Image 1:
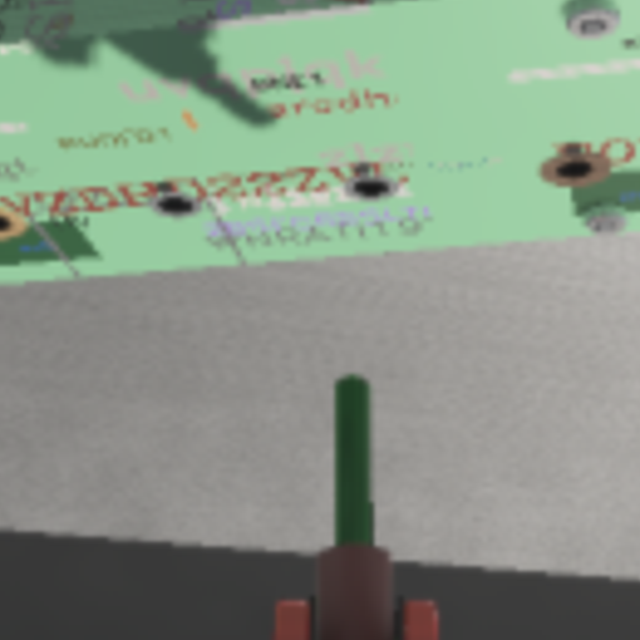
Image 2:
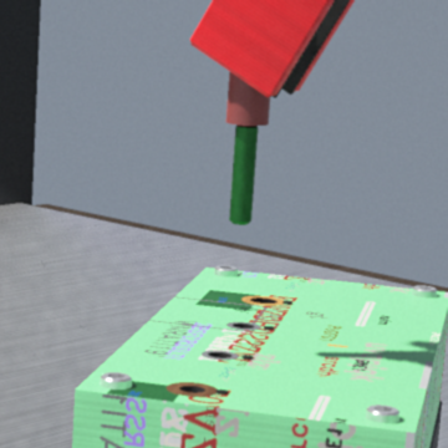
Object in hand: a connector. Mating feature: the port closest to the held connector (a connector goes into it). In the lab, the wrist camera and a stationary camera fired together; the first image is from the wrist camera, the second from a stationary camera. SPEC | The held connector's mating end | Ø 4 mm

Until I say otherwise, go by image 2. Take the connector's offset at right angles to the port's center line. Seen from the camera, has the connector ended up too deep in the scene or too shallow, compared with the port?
Too deep
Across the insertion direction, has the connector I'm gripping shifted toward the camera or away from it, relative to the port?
It has shifted away from the camera.
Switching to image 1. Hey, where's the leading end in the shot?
(352,379)
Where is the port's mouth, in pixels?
(371,187)
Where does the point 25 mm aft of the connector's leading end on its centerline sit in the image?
(355,629)
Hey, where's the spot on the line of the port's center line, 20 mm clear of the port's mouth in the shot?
(373,347)
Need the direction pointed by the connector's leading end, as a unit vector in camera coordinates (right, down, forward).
[-0.01, -0.81, 0.59]
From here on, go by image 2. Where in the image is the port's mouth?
(219,355)
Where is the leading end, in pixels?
(240,223)
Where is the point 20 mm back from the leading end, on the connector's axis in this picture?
(248,111)
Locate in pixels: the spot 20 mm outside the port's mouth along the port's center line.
(227,247)
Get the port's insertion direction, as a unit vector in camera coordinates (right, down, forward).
[-0.04, 0.97, 0.22]
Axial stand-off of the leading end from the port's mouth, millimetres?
24.1 mm
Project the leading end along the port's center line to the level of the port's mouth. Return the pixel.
(230,353)
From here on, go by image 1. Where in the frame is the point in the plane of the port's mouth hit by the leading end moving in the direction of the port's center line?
(351,183)
